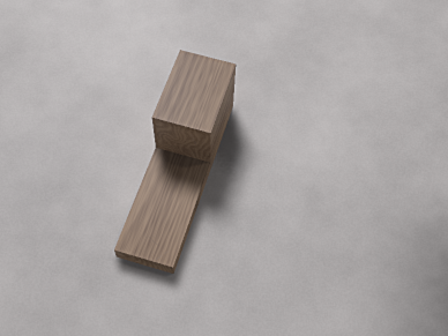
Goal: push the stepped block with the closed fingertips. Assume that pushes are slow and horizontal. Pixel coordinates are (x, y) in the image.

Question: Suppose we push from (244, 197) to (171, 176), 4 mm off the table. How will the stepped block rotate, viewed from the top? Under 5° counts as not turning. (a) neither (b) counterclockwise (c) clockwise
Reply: c
